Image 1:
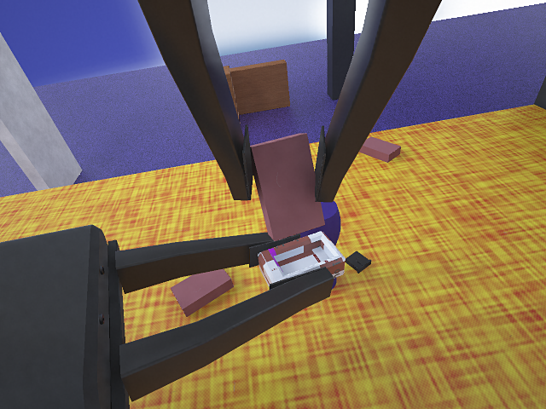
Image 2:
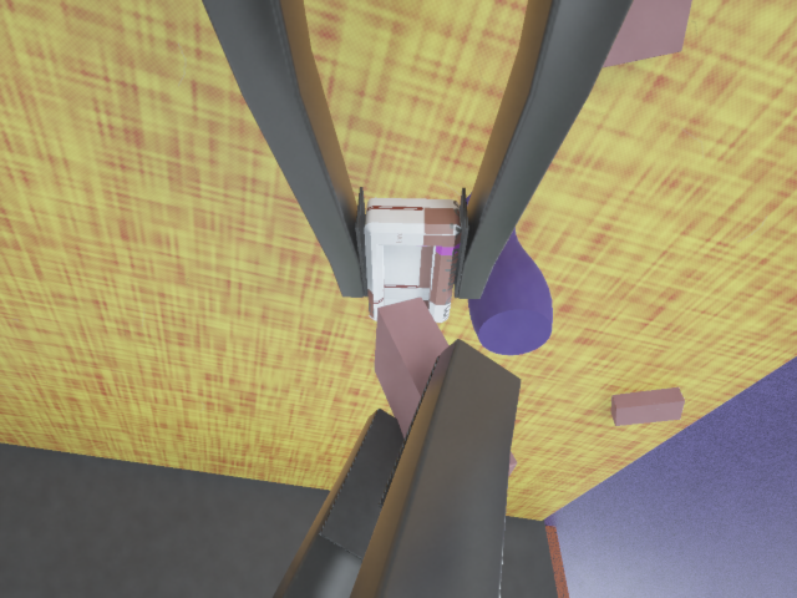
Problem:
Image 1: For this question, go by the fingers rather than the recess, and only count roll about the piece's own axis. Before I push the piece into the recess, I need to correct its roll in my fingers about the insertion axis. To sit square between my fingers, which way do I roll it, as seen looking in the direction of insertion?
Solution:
Clockwise
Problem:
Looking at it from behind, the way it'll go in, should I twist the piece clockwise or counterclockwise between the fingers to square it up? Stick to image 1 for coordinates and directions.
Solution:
clockwise
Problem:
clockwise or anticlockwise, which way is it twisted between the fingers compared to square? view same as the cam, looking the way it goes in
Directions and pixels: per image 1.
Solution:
anticlockwise
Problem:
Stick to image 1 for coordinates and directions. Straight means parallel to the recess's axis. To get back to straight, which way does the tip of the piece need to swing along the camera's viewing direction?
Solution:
Away from the camera
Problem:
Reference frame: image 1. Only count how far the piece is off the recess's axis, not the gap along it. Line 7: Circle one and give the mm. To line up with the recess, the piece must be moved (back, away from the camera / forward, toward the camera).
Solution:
Back, away from the camera, 6.3 mm
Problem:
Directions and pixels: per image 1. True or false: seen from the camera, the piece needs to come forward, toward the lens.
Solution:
False
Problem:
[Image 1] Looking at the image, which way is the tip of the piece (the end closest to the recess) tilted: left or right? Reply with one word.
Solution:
right
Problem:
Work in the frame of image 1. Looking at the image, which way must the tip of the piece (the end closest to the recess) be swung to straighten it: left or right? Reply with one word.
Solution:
left
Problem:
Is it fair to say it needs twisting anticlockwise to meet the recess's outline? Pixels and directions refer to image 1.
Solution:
Yes
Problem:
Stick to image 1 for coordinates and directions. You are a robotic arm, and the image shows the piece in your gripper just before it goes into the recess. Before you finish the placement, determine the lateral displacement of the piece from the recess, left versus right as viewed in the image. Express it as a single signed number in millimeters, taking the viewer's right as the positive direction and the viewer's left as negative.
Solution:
-4.5 mm
